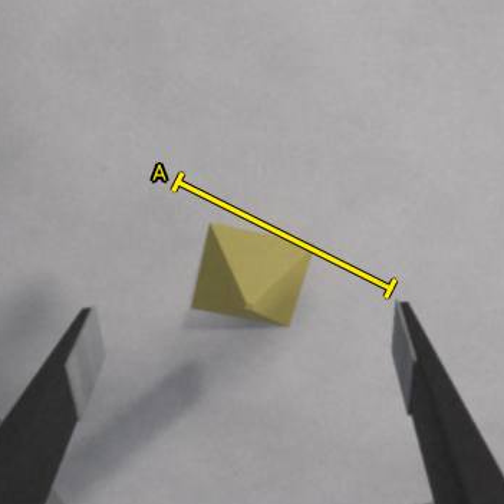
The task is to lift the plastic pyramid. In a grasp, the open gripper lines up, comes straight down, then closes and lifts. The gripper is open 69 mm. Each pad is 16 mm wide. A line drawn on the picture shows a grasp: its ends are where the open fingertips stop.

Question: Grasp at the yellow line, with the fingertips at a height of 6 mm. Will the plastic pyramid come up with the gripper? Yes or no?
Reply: No
